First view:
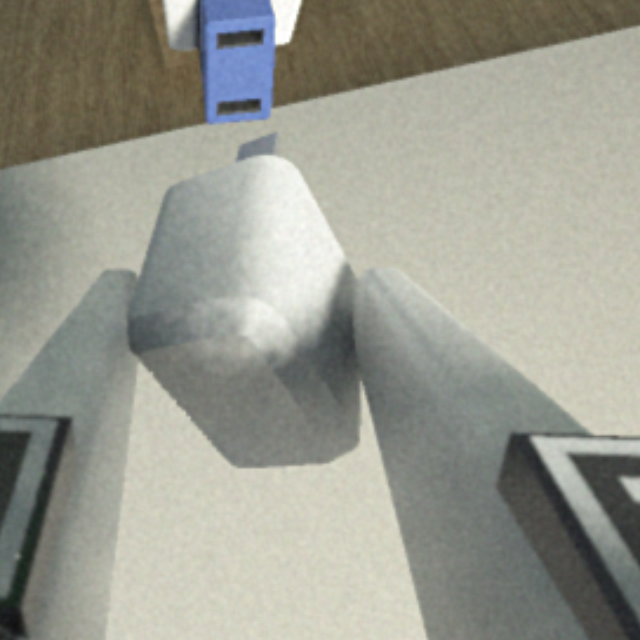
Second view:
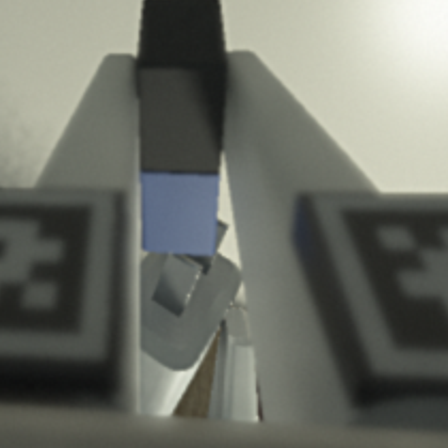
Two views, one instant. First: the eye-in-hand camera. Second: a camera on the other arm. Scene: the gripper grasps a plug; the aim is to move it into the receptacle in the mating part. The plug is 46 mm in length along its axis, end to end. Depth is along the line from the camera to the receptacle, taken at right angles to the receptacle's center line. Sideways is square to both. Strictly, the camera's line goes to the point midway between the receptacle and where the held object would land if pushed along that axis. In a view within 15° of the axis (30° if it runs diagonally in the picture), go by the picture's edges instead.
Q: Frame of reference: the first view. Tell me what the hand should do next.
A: Tilt the plug's tail end 13° right, pivoting on its leading end. Twist it 27° clockwise, as seen from its tail end. Shift the plug 3 mm left and 9 mm toward the camera. Then push it straight in.
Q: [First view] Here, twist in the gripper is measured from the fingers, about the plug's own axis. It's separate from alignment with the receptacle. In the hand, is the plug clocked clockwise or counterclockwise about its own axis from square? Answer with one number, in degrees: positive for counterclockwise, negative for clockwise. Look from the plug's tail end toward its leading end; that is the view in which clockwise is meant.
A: 28
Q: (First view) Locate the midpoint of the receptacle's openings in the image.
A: (239, 74)
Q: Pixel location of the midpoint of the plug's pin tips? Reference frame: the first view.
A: (277, 170)
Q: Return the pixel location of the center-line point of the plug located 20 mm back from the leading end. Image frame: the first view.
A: (263, 256)
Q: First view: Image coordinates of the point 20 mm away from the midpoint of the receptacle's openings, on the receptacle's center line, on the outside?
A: (252, 141)
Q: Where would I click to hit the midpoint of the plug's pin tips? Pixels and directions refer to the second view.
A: (200, 237)
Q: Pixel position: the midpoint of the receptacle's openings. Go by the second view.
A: (177, 209)
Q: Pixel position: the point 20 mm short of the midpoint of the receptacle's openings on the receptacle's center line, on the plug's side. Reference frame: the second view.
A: (176, 285)
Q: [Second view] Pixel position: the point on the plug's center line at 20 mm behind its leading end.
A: (176, 296)
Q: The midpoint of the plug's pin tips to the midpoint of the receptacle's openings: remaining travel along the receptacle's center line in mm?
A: 16 mm
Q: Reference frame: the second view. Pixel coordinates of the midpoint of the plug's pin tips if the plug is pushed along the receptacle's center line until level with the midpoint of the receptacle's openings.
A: (204, 175)
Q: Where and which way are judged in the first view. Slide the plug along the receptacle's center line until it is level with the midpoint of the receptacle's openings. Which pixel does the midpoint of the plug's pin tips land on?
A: (264, 115)
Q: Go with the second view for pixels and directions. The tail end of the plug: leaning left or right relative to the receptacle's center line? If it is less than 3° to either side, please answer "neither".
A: Left
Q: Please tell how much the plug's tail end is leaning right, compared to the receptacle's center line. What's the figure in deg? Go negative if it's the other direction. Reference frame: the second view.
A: -13
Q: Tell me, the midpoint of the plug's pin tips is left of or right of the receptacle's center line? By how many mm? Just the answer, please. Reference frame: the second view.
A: 4 mm right
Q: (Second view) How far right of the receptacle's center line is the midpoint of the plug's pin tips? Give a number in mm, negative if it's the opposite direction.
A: 4
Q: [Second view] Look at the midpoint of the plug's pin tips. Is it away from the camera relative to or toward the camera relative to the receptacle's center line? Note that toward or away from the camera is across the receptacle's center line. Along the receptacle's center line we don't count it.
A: Away
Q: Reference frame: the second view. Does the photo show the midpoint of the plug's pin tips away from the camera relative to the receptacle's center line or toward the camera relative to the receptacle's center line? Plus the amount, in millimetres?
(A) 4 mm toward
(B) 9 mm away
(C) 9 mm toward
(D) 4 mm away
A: B
